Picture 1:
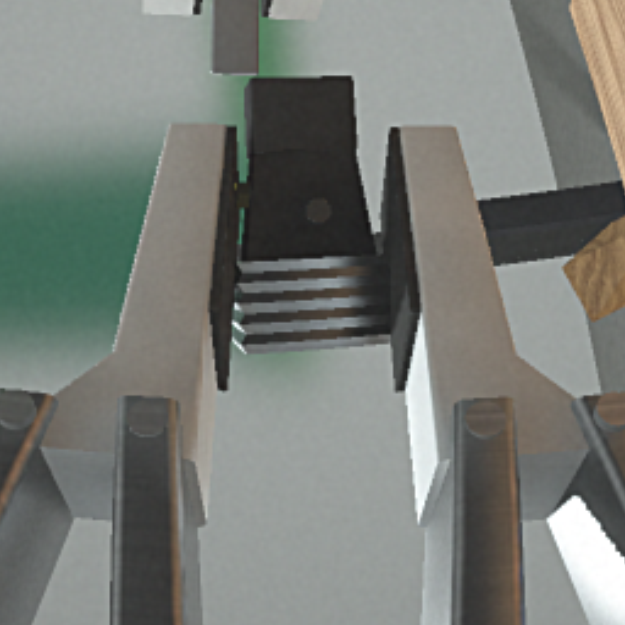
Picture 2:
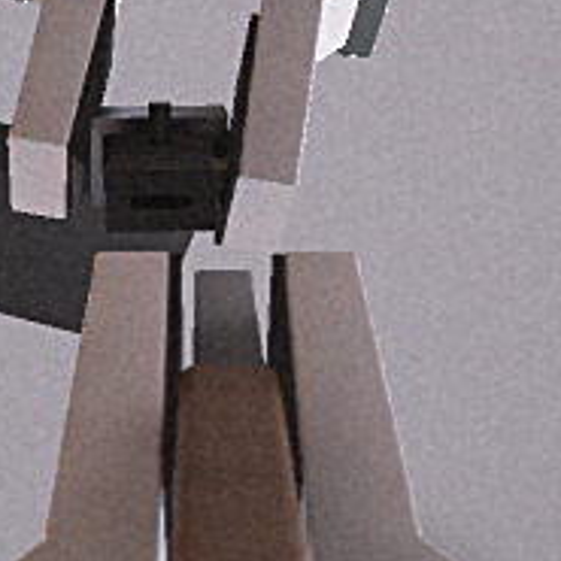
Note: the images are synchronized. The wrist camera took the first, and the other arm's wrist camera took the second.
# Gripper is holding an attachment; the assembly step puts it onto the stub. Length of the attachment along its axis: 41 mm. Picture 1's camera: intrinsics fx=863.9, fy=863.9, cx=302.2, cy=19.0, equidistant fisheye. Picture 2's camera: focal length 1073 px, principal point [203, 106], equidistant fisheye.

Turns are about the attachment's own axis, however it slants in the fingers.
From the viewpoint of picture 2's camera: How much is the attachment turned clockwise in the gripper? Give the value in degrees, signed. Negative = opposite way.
-10
